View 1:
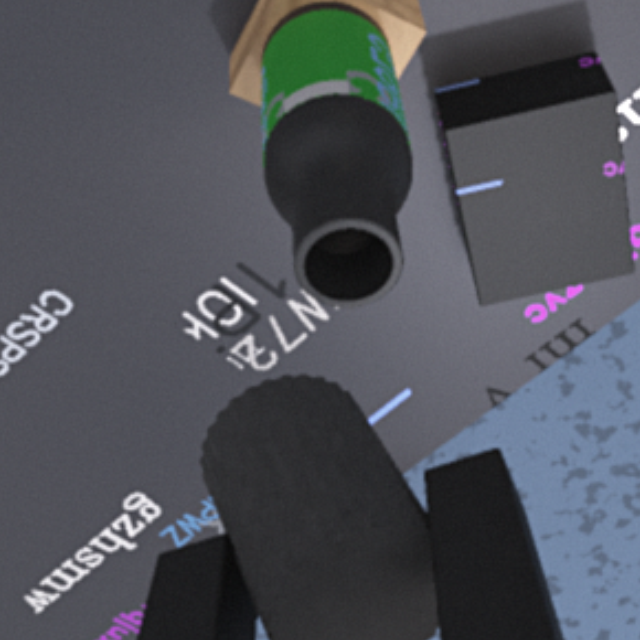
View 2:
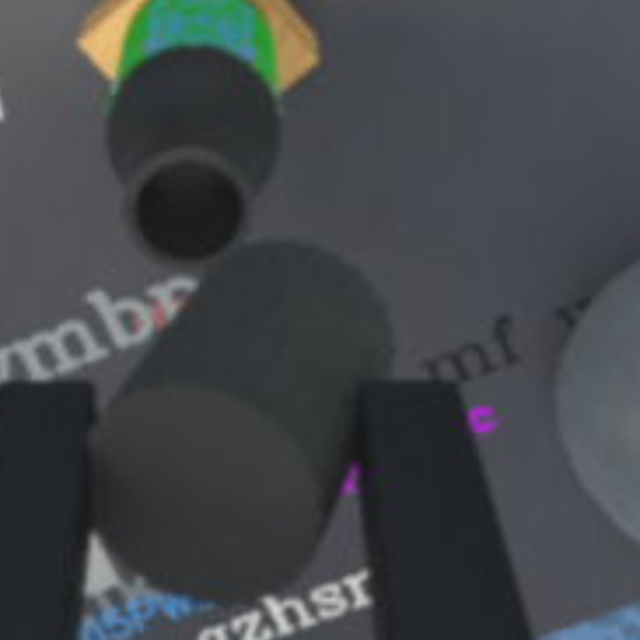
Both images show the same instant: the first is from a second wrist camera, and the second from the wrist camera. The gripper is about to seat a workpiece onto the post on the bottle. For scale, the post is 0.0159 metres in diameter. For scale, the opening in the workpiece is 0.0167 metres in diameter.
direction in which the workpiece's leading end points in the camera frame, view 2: [0.30, -0.34, 0.89]
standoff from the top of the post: 33 mm
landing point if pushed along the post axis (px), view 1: (278, 290)
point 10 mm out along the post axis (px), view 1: (353, 307)
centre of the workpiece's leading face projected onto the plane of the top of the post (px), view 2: (280, 210)
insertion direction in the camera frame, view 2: [0.00, -0.35, 0.94]
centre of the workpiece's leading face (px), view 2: (291, 337)
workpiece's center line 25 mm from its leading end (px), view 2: (215, 468)
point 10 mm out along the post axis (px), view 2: (187, 245)
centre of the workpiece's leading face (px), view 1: (283, 446)
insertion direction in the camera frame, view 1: [-0.06, -0.61, 0.79]
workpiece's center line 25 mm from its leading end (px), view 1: (351, 578)
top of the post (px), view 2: (189, 211)
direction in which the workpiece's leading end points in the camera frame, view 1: [-0.33, -0.48, 0.81]

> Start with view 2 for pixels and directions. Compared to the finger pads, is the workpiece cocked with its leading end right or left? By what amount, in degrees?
right, 17.3°

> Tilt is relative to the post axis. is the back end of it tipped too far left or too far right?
left

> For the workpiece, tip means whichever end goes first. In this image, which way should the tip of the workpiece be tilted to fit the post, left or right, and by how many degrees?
Left, 17.3 degrees
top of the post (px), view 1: (348, 265)
